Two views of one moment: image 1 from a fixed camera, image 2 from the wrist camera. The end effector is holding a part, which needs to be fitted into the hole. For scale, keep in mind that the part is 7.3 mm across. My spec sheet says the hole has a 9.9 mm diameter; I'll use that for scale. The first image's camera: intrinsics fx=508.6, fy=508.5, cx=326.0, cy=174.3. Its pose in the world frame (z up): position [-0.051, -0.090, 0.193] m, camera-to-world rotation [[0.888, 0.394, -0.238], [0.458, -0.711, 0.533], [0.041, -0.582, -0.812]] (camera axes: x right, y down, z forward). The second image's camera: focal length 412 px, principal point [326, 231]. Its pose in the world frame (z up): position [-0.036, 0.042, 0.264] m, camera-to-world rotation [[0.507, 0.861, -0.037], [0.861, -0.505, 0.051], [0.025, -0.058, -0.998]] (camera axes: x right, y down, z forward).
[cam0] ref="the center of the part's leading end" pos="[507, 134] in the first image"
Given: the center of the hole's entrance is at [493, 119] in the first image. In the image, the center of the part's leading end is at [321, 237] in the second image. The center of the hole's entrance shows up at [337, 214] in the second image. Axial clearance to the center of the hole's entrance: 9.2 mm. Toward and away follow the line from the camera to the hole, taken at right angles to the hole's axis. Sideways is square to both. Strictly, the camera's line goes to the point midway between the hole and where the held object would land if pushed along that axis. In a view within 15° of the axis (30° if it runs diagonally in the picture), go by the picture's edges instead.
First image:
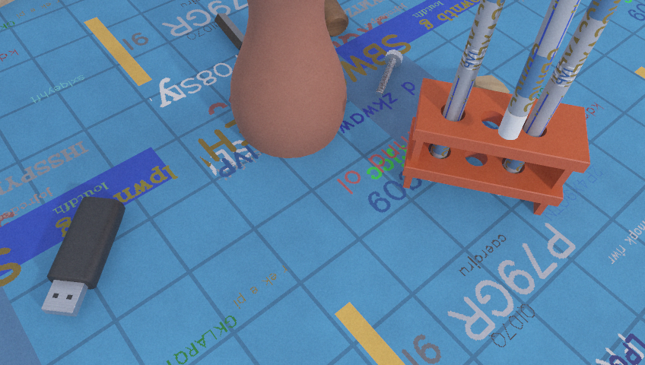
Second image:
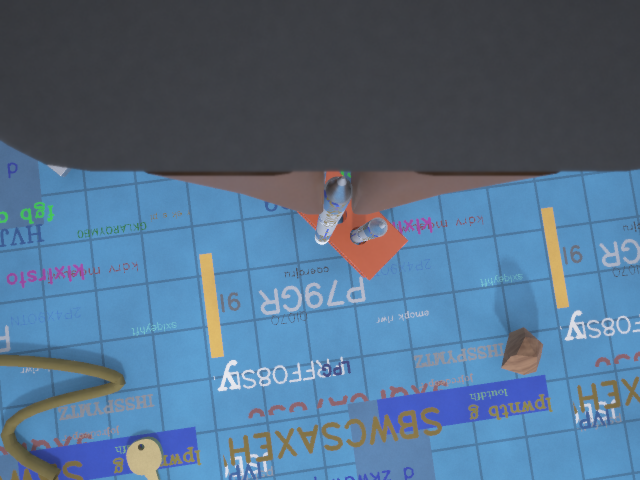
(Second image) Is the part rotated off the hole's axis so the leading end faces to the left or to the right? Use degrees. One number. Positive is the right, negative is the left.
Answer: -1
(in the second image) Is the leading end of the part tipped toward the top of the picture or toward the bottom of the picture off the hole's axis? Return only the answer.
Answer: down
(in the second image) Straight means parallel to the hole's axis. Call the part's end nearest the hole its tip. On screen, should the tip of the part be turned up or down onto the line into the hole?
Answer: up
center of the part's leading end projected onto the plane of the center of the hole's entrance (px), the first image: [499, 150]
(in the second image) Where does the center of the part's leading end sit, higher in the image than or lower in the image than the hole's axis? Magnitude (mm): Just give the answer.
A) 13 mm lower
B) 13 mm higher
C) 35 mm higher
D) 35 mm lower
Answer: A
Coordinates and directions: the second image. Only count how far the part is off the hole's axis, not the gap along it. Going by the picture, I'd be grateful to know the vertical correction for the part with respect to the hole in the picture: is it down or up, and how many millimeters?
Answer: Up, 13 mm
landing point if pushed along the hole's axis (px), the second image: [321, 238]
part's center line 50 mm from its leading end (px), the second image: [326, 224]
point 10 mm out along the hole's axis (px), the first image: [501, 102]
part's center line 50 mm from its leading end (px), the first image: [559, 14]
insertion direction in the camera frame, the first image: [-0.04, 0.58, 0.81]
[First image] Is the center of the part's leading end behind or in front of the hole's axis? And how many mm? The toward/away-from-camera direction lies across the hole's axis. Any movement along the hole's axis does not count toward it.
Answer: in front, 14 mm
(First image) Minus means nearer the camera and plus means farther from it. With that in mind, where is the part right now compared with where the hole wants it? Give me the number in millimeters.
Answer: -14 mm
